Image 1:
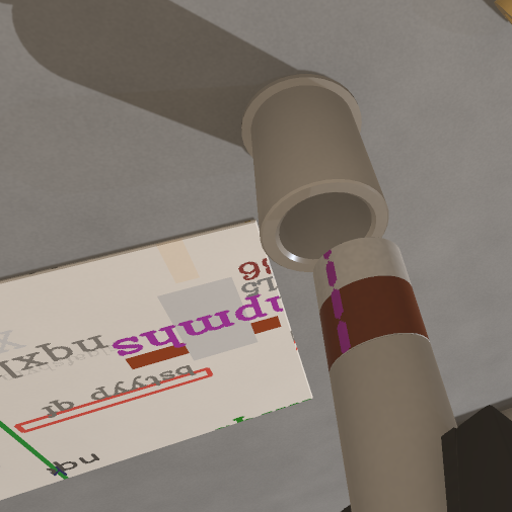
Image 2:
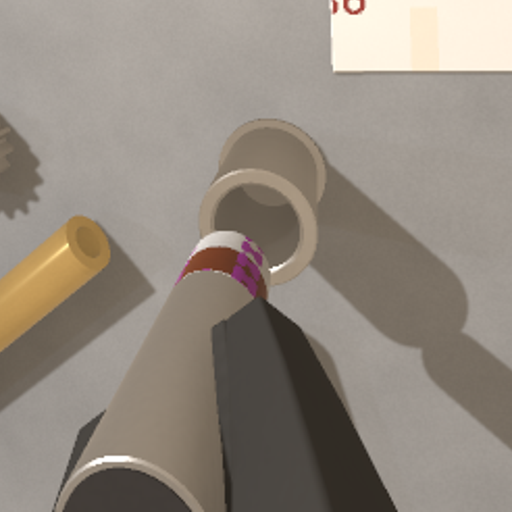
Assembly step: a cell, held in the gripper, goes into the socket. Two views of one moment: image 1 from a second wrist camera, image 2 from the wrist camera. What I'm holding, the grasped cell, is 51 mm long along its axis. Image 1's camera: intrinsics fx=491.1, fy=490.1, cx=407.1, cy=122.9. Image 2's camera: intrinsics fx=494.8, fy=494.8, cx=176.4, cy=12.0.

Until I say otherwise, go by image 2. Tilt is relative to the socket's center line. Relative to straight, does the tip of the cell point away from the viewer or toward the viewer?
away
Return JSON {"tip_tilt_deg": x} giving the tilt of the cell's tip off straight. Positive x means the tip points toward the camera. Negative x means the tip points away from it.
{"tip_tilt_deg": -5}
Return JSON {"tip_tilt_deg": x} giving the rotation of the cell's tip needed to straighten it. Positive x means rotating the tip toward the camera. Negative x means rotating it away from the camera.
{"tip_tilt_deg": 5}
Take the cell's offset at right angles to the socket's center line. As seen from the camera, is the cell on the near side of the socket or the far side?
far
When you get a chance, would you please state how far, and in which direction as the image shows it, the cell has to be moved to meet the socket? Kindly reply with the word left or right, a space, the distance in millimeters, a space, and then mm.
right 2.4 mm
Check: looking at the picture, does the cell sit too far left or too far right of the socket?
Too far left
